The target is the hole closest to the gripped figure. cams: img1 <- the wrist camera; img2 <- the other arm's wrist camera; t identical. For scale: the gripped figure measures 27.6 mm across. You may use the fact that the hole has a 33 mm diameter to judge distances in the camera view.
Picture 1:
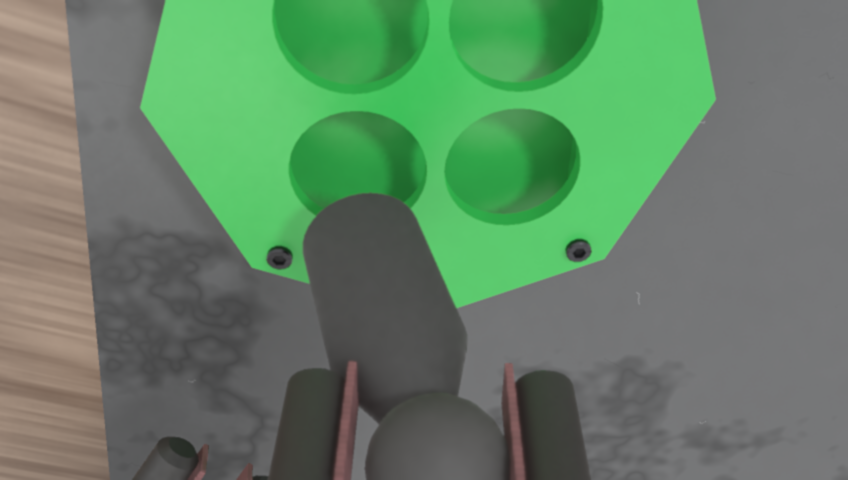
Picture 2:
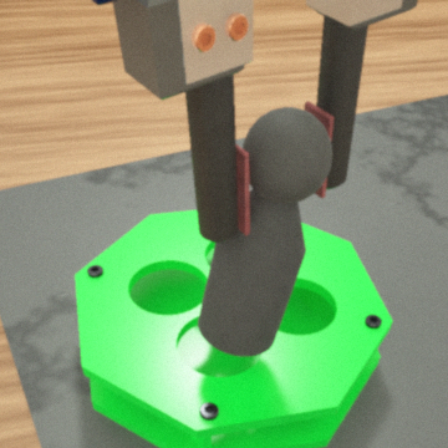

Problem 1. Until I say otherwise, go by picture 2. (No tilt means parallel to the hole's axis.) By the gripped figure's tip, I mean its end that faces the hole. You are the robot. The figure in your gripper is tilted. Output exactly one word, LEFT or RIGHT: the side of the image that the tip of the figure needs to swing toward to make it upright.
RIGHT
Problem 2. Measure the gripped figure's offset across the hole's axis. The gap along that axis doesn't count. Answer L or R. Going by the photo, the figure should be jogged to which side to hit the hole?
L
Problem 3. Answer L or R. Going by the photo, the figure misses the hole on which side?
R
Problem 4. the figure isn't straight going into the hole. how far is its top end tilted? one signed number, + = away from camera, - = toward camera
+6°
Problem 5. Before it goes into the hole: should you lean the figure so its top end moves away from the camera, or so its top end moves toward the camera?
toward
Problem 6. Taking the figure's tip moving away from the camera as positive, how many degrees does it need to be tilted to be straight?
6°
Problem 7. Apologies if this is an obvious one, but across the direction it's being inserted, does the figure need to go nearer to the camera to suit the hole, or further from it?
further
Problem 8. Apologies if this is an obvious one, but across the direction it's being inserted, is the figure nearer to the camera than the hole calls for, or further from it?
nearer
